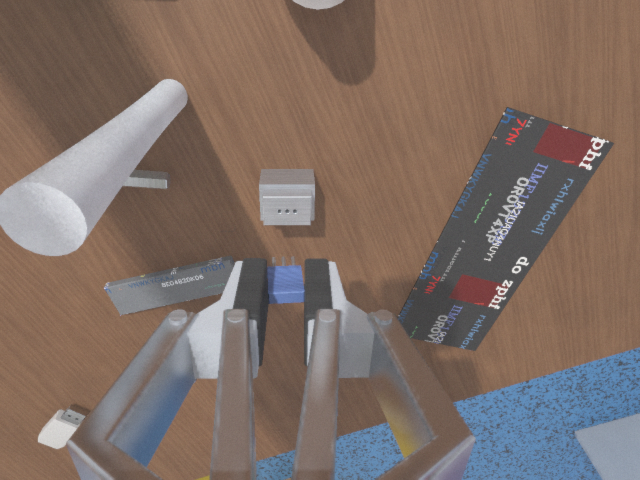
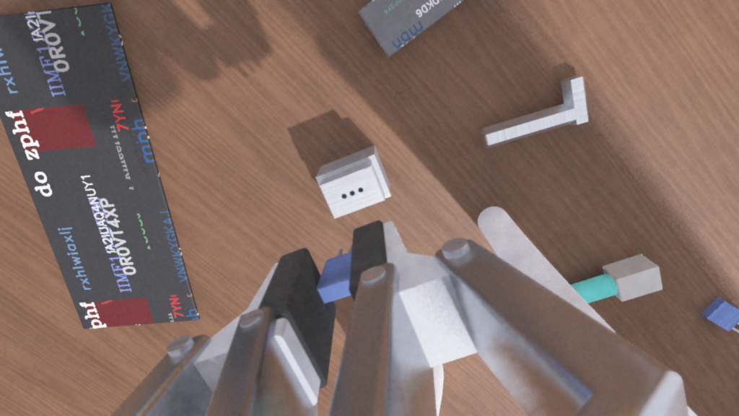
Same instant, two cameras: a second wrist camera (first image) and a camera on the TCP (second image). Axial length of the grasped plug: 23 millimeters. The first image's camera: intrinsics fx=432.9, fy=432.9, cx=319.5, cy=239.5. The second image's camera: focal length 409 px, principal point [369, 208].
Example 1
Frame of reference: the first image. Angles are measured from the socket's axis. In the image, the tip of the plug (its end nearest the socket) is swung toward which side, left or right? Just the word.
left
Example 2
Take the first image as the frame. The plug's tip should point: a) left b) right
b
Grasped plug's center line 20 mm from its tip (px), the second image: [343, 282]
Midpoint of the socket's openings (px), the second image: [352, 193]
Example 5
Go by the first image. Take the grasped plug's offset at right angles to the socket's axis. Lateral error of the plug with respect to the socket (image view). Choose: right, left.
Left
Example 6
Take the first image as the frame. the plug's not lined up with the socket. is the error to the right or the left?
to the left
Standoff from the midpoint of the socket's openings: 43 mm
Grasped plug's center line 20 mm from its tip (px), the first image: [285, 292]
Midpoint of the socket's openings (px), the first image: [287, 211]
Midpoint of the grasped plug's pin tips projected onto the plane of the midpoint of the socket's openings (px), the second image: [358, 199]
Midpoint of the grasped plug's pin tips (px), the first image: [283, 258]
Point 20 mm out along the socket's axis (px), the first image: [286, 233]
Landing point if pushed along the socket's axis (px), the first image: [284, 205]
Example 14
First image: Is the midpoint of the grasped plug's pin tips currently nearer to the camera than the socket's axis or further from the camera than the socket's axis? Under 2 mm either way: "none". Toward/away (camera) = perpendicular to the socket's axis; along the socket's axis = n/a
Nearer
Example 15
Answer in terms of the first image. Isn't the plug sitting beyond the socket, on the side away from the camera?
No
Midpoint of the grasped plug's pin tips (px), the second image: [352, 247]
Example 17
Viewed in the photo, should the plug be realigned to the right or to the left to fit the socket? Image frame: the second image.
Left
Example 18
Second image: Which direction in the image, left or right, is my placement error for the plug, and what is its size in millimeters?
Right, 3 mm
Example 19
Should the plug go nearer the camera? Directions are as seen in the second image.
Yes
